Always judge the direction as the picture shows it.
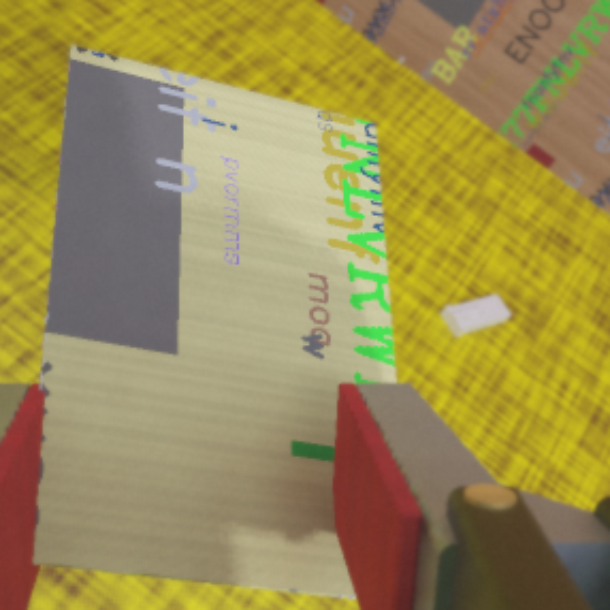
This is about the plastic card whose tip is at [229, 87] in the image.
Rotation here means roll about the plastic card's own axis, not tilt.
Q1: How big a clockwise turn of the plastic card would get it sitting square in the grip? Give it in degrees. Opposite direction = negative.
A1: -18
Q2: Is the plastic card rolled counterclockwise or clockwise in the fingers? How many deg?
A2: 18° clockwise
